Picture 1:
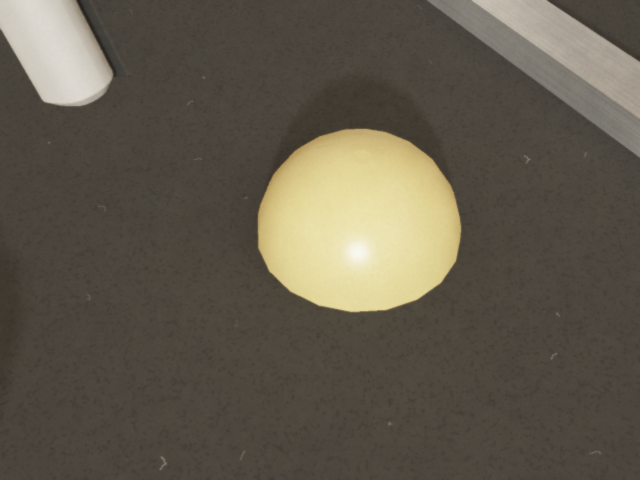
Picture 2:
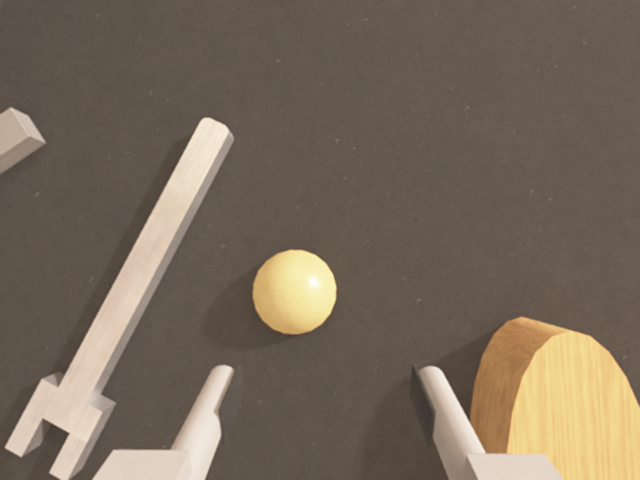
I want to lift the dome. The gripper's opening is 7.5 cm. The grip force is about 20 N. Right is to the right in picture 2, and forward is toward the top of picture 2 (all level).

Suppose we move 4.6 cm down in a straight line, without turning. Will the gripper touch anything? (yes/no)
no
